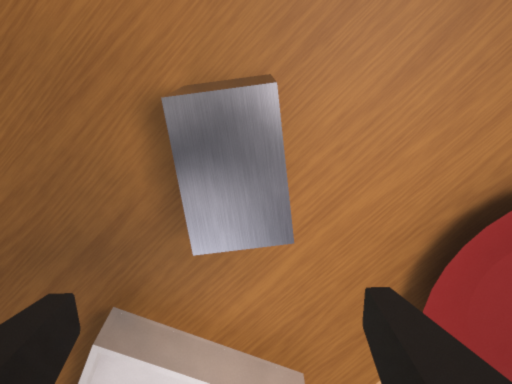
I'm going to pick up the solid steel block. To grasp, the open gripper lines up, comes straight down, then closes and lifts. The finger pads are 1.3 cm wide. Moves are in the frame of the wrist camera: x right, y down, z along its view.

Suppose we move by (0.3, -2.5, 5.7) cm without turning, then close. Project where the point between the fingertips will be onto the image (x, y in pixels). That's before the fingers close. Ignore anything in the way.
(238, 208)

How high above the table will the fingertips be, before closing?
6.1 cm

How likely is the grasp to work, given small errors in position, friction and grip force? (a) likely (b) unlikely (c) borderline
b

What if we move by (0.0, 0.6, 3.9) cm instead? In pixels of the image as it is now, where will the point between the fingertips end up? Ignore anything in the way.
(229, 295)

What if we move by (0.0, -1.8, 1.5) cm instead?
(225, 237)

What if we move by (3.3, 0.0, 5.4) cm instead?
(313, 270)

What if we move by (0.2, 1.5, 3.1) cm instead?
(233, 327)

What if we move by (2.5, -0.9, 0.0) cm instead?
(311, 275)
